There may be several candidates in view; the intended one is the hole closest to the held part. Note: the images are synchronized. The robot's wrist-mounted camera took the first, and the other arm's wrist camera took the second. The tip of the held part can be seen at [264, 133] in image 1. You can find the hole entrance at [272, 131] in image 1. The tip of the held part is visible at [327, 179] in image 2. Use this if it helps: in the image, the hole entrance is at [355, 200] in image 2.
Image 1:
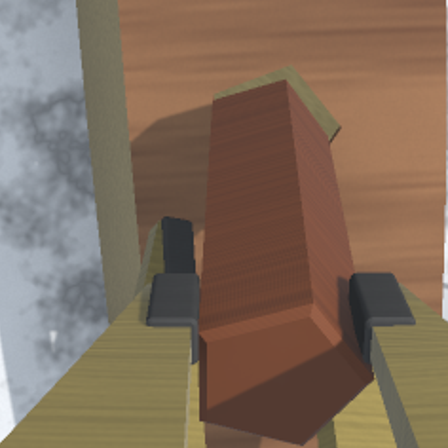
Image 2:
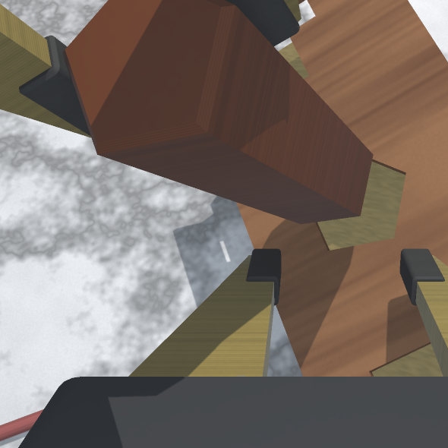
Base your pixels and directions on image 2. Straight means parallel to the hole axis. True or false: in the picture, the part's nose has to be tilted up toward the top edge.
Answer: False
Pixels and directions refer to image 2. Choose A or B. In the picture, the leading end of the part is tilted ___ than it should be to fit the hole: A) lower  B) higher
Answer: B
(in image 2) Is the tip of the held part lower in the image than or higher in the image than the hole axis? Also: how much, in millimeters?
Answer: Higher, 2 mm
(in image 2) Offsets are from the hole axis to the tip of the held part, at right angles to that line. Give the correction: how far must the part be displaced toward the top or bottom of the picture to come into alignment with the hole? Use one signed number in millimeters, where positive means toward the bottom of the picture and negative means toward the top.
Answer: +2 mm
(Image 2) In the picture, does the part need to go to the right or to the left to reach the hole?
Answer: It needs to go to the right.
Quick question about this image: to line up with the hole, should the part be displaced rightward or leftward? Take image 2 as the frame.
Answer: It should be displaced rightward.
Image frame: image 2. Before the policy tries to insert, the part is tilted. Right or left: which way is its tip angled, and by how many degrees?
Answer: Left, 2.3 degrees
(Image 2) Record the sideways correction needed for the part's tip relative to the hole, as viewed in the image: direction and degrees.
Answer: Right, 2.3°
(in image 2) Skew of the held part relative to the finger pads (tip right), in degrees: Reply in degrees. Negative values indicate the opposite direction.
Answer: 1.3
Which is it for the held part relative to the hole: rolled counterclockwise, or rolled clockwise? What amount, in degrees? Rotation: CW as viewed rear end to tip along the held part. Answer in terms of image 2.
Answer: Clockwise, 3.4°
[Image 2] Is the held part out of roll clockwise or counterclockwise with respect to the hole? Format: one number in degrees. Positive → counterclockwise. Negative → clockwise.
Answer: -3.4
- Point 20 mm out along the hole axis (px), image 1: [278, 153]
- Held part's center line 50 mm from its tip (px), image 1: [271, 254]
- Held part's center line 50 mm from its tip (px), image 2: [251, 129]
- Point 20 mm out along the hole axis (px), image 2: [332, 175]
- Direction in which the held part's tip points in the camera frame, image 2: [0.32, 0.11, 0.94]
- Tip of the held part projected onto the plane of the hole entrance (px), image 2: [343, 196]
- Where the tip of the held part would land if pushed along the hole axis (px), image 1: [261, 118]
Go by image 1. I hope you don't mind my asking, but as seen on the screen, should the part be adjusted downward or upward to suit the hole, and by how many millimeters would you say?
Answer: Downward, 3 mm
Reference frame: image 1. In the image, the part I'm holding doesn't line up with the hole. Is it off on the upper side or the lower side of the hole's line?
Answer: upper
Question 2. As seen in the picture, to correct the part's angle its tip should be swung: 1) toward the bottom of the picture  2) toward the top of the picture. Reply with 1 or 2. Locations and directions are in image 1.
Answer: 1
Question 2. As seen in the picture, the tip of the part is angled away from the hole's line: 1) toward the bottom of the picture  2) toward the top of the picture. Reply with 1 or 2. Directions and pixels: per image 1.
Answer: 2
